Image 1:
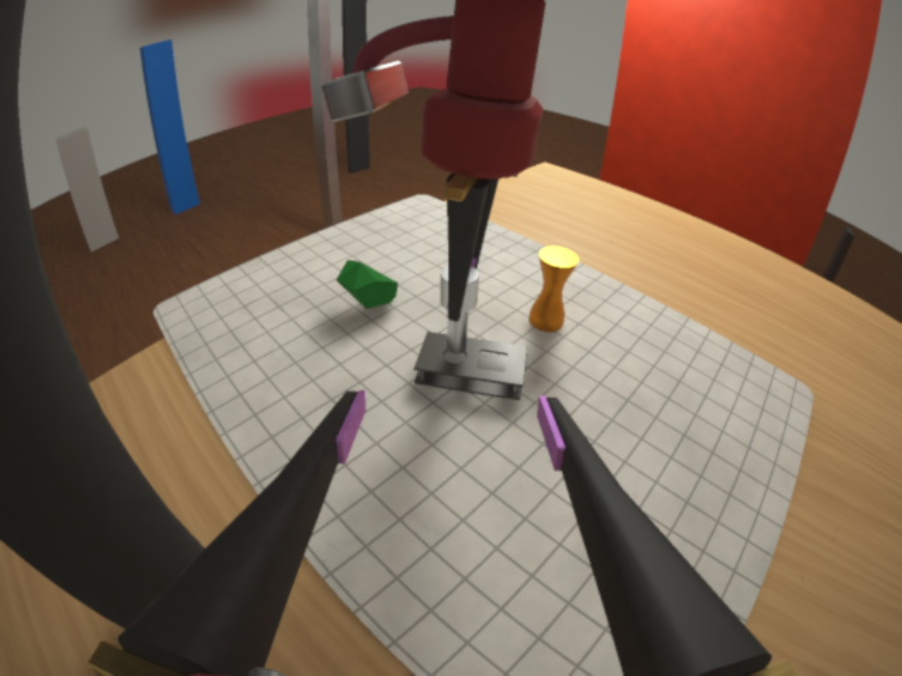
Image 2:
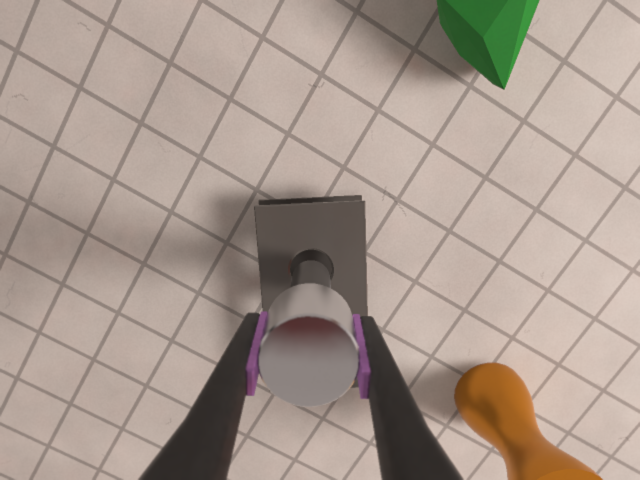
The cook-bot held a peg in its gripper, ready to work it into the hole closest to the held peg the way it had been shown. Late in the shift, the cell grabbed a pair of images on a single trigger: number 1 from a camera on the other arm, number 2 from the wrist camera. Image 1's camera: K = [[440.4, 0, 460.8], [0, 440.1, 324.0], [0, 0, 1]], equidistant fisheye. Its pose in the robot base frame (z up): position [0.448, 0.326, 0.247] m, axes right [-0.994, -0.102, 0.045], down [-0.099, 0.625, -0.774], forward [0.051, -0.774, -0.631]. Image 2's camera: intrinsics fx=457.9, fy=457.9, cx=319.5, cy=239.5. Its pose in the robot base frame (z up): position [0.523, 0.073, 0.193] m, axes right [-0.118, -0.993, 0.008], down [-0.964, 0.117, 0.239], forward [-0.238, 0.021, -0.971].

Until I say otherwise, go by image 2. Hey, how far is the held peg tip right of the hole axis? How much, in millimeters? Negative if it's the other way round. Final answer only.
0.2
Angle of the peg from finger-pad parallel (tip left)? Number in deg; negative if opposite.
0
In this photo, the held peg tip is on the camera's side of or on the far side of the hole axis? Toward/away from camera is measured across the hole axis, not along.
Far side
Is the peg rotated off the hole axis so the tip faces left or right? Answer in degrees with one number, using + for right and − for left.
0
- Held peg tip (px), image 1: [456, 347]
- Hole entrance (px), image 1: [454, 354]
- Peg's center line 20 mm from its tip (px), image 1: [457, 326]
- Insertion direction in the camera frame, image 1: [-0.04, 0.77, 0.63]
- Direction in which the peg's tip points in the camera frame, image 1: [-0.04, 0.78, 0.63]
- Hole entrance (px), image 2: [310, 270]
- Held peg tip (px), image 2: [311, 278]
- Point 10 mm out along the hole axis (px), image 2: [310, 278]
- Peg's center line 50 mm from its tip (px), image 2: [309, 335]
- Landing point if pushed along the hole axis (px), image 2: [311, 272]
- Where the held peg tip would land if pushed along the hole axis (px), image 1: [456, 354]
